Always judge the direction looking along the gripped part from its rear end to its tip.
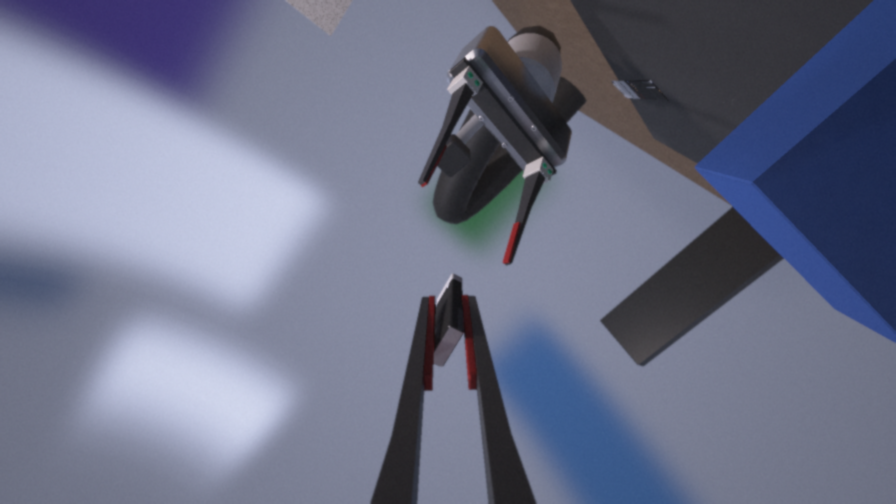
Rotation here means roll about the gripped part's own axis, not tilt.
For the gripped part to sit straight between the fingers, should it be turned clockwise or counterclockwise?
Counterclockwise
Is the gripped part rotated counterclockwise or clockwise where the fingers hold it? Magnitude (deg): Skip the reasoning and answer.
29.4° clockwise
